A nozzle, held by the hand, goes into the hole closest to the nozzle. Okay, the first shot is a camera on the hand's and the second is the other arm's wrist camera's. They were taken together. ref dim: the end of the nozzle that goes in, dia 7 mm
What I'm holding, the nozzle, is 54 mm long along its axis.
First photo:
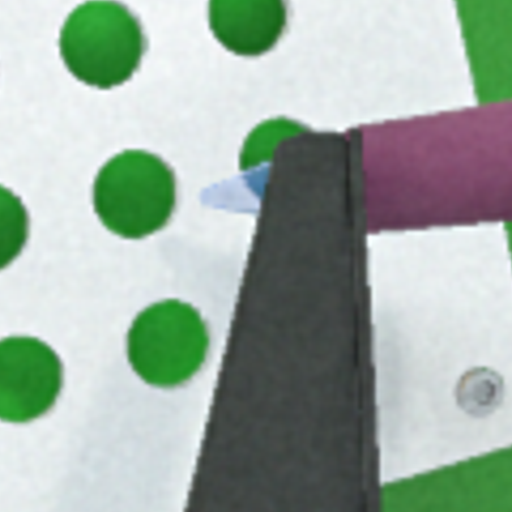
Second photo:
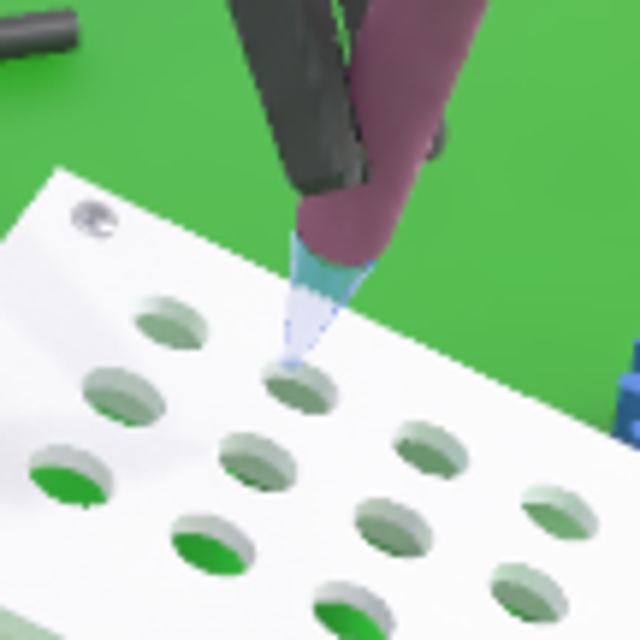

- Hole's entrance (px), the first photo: (136, 194)
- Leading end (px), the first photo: (206, 197)
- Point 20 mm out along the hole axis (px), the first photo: (193, 198)
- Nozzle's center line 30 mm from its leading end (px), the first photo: (474, 165)
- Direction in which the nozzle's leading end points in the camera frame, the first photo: [-0.58, 0.21, 0.79]
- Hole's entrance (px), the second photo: (258, 462)
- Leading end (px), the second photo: (289, 364)
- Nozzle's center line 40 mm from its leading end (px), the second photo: (413, 43)
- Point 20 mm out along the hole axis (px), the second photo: (340, 275)
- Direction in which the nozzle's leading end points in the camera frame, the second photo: [-0.19, 0.39, 0.90]
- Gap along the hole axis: 1.22 cm
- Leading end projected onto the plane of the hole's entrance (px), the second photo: (241, 475)
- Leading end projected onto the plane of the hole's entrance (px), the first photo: (170, 195)

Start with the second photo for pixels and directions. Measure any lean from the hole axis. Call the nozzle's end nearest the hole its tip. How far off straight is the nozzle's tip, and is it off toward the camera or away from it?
20.5°, away from the camera

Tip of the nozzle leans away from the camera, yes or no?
Yes

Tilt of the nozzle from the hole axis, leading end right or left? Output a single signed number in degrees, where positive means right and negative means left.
1.4

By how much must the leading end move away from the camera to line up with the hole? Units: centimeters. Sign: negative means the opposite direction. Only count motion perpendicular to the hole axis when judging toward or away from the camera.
0.27

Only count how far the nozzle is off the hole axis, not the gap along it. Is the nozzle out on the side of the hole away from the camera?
No
